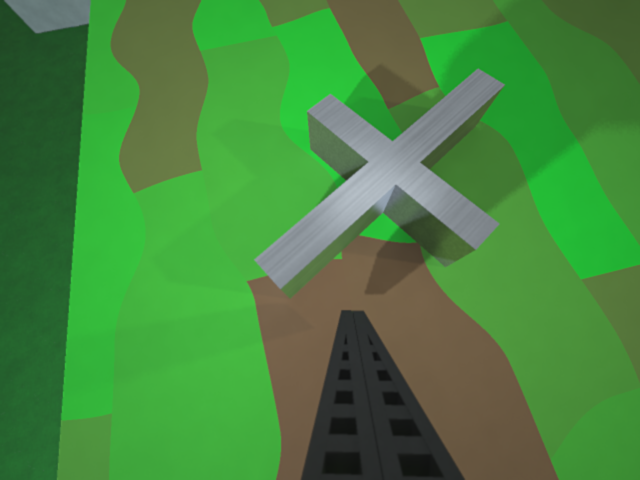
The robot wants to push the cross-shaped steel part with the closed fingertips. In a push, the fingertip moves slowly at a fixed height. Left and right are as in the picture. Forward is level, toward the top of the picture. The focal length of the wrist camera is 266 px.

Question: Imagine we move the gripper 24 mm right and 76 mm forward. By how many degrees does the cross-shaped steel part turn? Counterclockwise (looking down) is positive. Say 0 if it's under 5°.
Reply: 0

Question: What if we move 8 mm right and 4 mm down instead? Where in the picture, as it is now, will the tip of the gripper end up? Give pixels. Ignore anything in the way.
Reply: (370, 322)

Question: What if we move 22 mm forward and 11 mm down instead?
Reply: (348, 273)

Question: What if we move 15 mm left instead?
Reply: (313, 322)

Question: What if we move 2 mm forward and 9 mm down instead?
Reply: (350, 319)
